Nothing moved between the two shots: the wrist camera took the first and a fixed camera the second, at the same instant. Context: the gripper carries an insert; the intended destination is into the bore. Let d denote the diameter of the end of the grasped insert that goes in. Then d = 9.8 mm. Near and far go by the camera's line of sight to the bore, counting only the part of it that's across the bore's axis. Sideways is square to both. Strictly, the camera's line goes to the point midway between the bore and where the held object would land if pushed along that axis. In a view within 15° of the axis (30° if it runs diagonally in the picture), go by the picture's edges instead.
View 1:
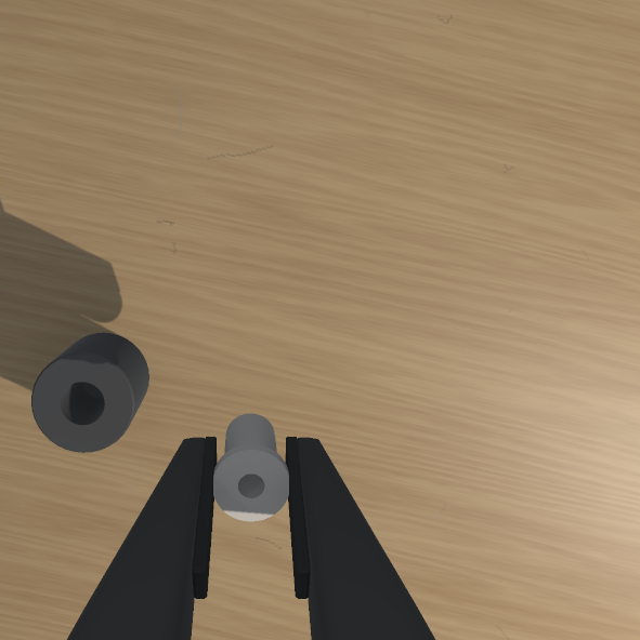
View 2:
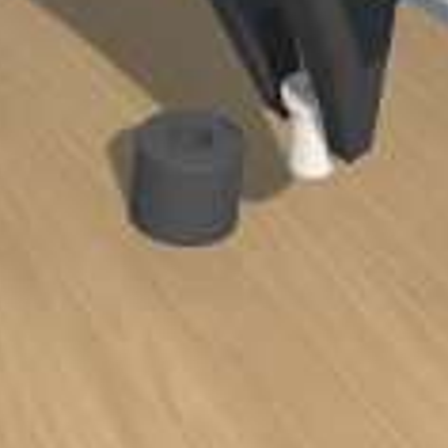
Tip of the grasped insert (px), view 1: (250, 436)
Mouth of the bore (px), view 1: (82, 403)
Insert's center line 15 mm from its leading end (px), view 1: (251, 478)
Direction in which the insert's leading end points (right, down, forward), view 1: [-0.01, -0.17, 0.99]
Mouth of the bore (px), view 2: (190, 137)
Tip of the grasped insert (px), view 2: (311, 162)
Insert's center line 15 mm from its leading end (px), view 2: (315, 98)
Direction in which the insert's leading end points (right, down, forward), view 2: [-0.02, 0.88, 0.48]
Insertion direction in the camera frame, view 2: [-0.08, 0.90, 0.43]
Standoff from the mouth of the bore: 15 mm
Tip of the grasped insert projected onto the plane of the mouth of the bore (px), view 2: (303, 227)
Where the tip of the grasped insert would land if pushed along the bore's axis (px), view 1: (250, 408)
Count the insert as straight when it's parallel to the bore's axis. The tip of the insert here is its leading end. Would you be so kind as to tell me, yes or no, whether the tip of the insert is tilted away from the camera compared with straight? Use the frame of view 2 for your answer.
Yes
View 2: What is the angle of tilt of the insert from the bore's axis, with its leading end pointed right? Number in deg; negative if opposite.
3
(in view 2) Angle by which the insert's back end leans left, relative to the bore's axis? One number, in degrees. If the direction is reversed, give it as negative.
3
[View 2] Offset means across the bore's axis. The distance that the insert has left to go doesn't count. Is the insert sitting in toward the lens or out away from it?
in
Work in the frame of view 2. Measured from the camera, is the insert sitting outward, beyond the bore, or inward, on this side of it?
Inward
